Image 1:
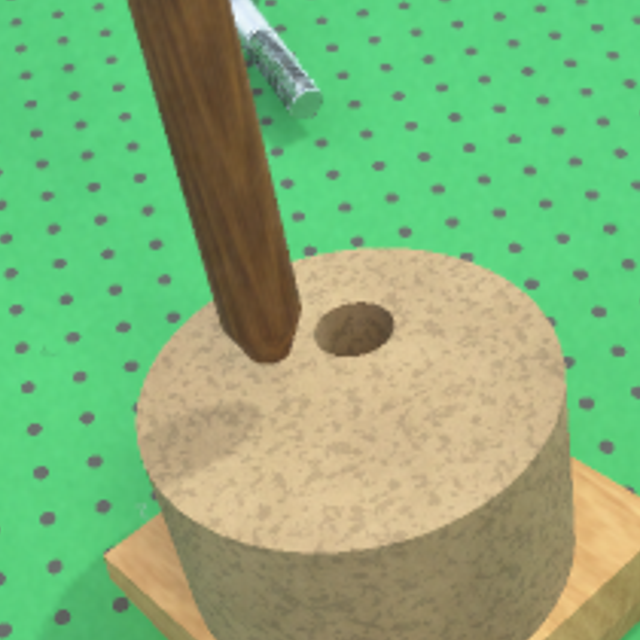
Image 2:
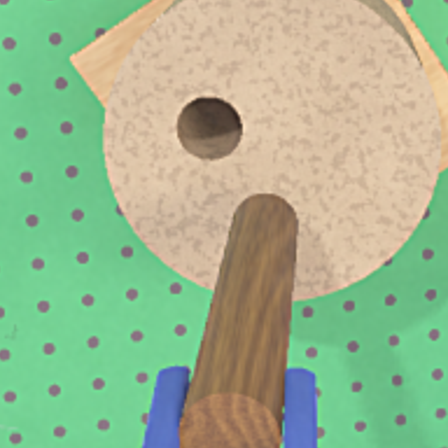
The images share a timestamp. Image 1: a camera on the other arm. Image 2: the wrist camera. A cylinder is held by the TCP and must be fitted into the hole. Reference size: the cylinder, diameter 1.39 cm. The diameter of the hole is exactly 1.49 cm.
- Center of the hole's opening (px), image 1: (354, 329)
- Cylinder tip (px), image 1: (269, 349)
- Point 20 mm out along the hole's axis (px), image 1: (336, 243)
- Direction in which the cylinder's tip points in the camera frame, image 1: [0.20, 0.71, 0.67]
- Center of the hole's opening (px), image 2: (209, 128)
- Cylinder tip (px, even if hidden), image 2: (267, 210)
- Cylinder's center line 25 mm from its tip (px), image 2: (260, 255)
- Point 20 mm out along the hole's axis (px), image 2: (198, 154)
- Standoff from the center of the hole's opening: 11 mm
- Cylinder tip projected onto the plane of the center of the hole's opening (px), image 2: (270, 193)
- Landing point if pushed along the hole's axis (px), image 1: (282, 396)
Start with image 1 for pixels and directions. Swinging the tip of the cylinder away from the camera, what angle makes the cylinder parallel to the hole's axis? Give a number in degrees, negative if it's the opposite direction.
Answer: 0
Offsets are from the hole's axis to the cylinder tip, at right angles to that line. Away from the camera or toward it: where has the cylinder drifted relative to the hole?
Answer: Toward it
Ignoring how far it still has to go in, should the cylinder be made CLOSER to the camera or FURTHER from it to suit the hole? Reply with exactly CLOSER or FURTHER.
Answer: FURTHER
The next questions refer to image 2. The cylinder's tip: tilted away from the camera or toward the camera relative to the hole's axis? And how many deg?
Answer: 0°
